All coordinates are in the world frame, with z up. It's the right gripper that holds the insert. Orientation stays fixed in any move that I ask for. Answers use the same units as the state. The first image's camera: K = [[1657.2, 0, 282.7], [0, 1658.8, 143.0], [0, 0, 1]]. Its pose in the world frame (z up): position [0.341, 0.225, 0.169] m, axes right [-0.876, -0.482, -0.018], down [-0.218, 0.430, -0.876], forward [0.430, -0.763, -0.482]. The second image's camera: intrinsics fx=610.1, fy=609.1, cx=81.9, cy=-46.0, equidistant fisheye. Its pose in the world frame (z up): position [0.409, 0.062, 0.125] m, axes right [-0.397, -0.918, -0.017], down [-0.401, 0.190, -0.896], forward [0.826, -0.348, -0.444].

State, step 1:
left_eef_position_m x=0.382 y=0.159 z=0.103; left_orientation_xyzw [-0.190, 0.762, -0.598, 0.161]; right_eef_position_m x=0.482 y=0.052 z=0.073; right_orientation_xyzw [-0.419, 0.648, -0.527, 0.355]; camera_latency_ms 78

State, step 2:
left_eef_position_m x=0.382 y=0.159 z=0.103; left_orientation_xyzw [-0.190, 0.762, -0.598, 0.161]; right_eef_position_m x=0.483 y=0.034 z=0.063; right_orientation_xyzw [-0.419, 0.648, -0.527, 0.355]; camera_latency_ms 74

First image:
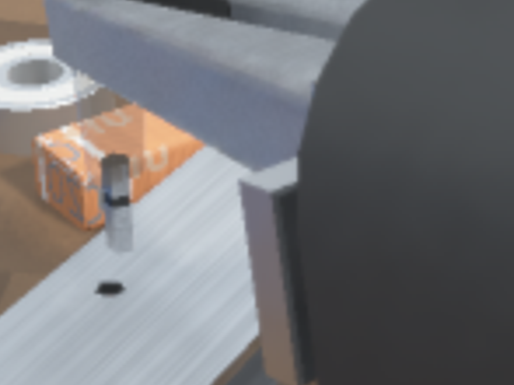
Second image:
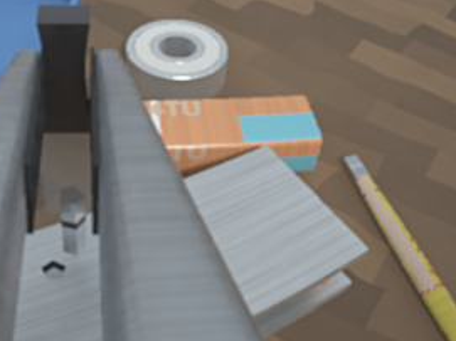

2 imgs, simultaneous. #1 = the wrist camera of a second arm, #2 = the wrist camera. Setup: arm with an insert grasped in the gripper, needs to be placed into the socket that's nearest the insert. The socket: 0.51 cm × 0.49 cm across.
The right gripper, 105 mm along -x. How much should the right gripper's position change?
x=-0.105 y=0.000 z=0.000

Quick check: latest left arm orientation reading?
[-0.190, 0.762, -0.598, 0.161]

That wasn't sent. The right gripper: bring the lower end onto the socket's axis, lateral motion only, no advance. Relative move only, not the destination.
x=0.000 y=0.005 z=0.000
